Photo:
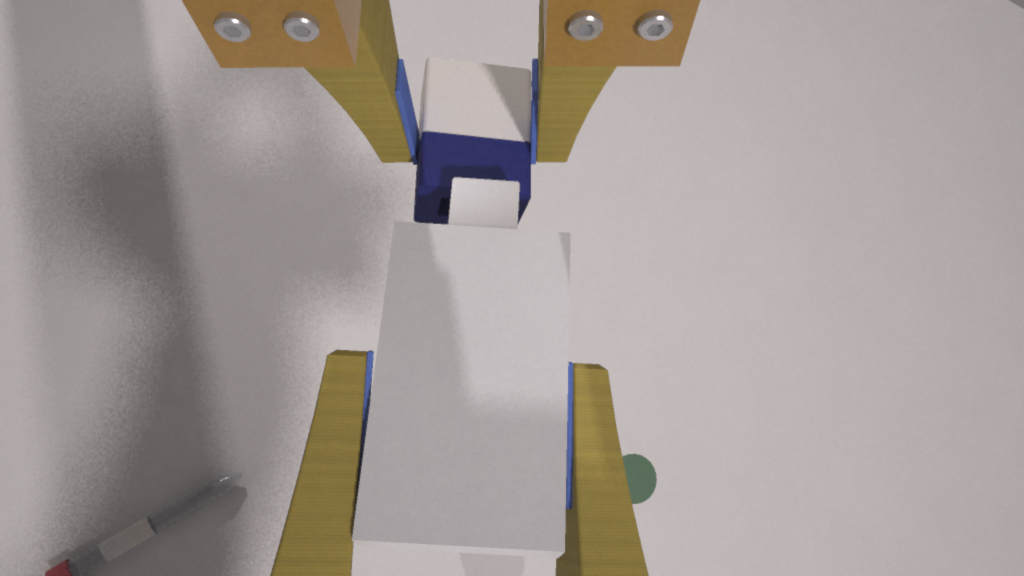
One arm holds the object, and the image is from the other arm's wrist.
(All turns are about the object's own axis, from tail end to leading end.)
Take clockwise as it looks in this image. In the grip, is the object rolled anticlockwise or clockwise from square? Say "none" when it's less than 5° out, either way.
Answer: anticlockwise
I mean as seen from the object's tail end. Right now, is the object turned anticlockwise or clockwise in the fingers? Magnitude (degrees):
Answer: anticlockwise, 8°
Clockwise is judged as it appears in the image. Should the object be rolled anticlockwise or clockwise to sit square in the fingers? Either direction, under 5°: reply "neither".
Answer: clockwise
